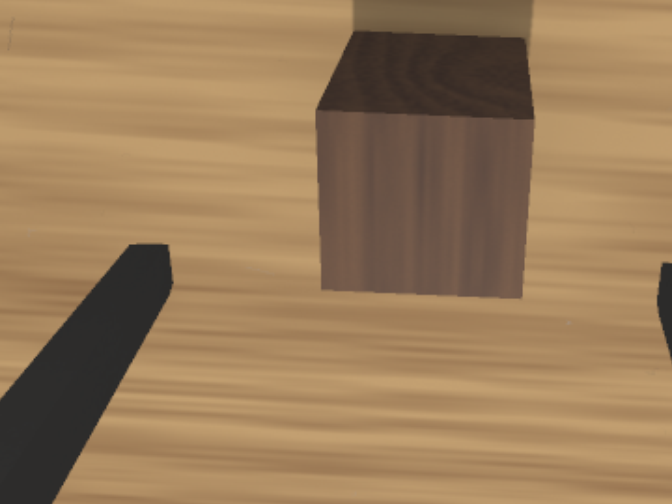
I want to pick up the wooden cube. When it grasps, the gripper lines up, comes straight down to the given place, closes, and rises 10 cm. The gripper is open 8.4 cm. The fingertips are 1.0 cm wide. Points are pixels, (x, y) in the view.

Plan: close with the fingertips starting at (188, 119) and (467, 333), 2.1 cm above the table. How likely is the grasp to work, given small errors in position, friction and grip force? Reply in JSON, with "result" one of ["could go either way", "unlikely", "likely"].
{"result": "unlikely"}
